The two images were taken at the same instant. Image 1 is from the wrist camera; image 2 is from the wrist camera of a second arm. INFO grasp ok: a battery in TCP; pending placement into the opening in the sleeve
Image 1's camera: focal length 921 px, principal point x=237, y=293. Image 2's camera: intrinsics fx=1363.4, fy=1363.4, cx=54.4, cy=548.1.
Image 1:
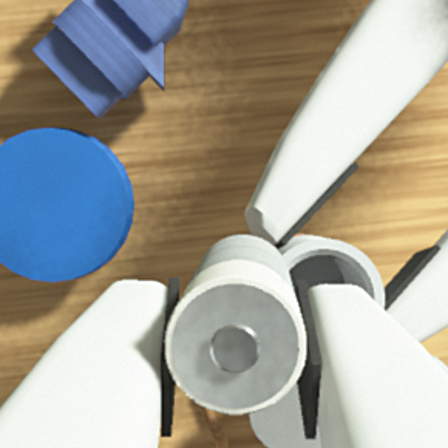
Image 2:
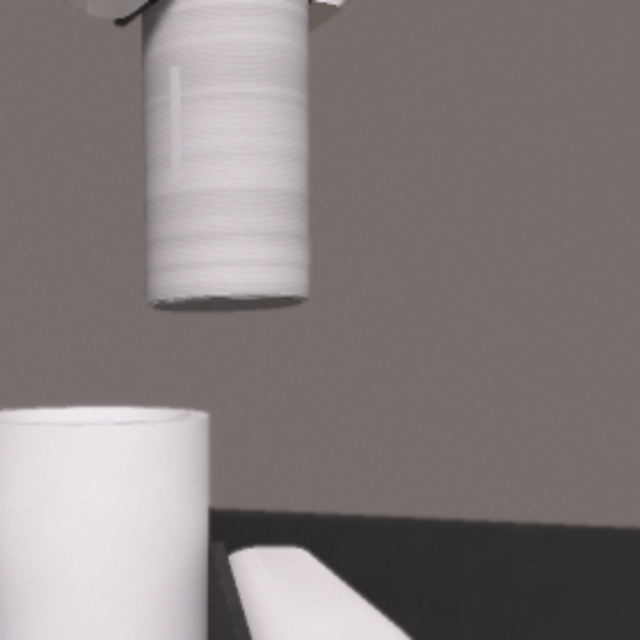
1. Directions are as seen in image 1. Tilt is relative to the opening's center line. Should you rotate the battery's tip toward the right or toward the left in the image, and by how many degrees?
Toward the left, 3°
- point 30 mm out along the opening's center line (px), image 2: x=86, y=42
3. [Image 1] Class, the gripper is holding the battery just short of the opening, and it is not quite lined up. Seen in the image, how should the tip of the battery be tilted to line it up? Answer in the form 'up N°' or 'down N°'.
down 4°
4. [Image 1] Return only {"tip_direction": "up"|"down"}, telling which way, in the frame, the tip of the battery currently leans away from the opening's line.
{"tip_direction": "up"}
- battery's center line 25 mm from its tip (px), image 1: x=239, y=306
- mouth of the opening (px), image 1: x=323, y=300
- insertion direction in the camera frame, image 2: [0.01, 0.98, 0.17]
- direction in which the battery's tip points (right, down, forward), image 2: [0.02, 1.00, 0.09]
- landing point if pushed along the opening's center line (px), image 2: x=226, y=407
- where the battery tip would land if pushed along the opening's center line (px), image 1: x=240, y=277
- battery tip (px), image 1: x=242, y=280
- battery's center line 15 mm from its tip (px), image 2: x=225, y=131
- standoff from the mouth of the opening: 8.9 mm
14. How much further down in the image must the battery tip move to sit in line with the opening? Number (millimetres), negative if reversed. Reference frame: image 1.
3.8
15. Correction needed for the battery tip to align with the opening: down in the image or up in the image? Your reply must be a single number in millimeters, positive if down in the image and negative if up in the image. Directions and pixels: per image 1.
3.8
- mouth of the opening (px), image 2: x=89, y=415
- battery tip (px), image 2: x=226, y=306
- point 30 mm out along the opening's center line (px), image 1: x=351, y=320
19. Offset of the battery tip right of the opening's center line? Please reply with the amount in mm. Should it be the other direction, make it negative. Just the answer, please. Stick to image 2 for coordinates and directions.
11.8
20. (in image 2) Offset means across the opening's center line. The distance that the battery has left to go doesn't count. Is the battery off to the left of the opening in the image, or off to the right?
It's off to the right.
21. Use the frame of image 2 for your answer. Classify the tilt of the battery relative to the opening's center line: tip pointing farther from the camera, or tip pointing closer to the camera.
closer
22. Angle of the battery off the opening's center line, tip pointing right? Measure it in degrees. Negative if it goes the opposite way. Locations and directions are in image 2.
1
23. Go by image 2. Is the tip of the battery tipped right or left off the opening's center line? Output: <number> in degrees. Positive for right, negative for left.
1
